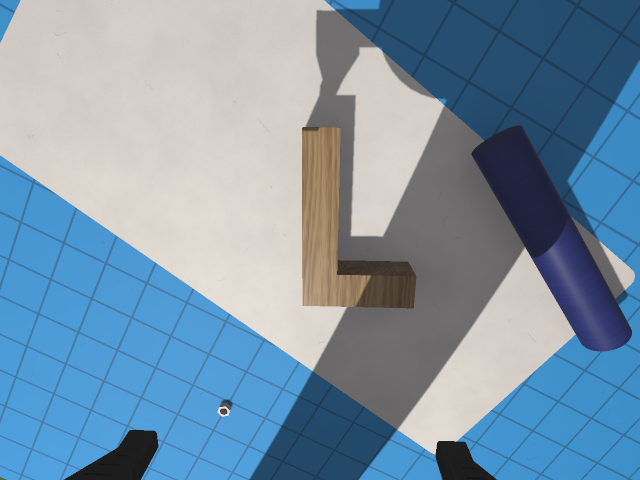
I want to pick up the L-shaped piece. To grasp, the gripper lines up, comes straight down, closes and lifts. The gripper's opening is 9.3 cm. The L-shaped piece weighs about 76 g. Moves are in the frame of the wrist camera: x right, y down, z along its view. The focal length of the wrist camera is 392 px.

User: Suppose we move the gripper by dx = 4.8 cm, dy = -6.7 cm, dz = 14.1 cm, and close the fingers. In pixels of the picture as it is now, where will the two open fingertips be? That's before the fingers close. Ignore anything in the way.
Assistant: [310, 240] and [445, 243]

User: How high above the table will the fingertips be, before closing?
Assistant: 2.0 cm

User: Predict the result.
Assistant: A finger hits the L-shaped piece on the way in.
